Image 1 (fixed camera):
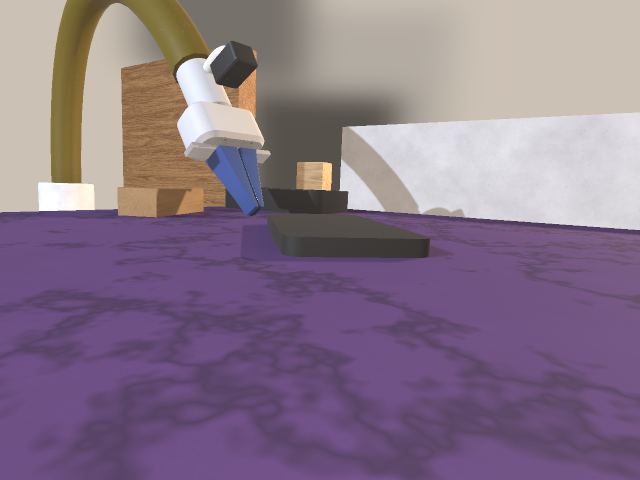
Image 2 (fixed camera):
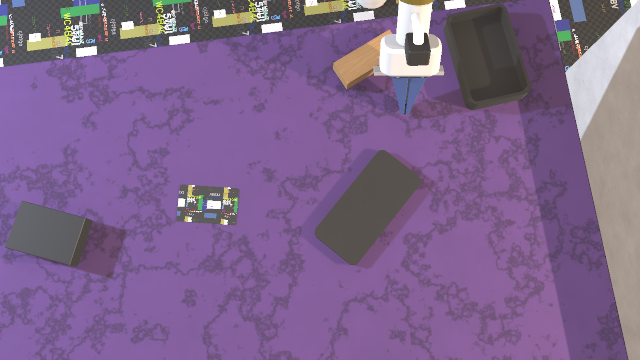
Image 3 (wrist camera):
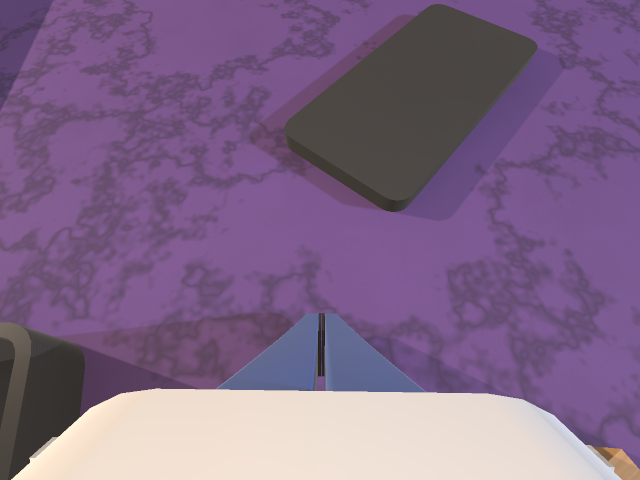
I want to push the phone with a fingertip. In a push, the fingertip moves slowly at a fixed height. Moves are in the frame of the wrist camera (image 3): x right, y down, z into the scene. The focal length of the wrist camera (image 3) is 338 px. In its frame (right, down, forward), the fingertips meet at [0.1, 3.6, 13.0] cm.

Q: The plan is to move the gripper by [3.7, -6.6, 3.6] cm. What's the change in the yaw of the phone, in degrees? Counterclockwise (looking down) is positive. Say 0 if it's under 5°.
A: 0

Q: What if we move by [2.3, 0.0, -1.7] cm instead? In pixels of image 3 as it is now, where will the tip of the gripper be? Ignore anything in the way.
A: [389, 346]

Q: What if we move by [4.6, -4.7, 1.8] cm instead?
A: [425, 215]

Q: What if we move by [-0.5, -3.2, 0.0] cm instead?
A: [307, 251]
